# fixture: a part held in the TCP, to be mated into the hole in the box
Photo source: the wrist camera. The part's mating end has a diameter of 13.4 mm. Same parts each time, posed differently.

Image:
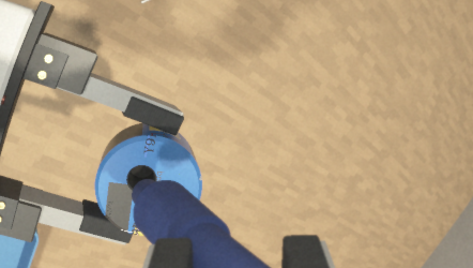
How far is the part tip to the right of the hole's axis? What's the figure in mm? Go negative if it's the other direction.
+1.9

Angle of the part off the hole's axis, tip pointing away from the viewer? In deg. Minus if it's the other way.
+3

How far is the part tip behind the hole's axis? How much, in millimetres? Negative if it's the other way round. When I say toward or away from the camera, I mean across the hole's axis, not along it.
-3.5

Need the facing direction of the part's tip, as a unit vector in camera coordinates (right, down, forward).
[-0.53, -0.41, 0.74]

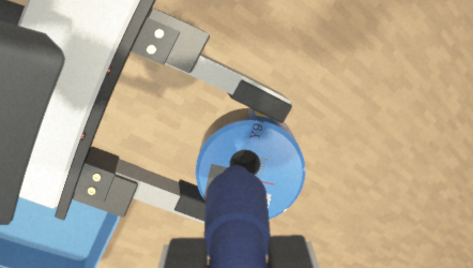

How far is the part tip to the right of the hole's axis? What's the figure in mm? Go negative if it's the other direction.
-4.6

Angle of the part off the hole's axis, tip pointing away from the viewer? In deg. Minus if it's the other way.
0

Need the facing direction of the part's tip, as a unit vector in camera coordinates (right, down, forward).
[-0.04, -0.51, 0.86]

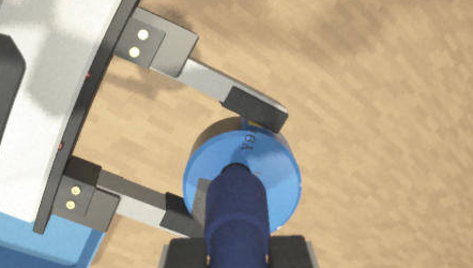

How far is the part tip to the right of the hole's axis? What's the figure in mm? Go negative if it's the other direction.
0.0

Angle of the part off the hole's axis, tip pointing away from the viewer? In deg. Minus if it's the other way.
0

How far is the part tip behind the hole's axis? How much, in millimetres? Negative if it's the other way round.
0.0

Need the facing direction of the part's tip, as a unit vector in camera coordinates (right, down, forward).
[-0.04, -0.51, 0.86]
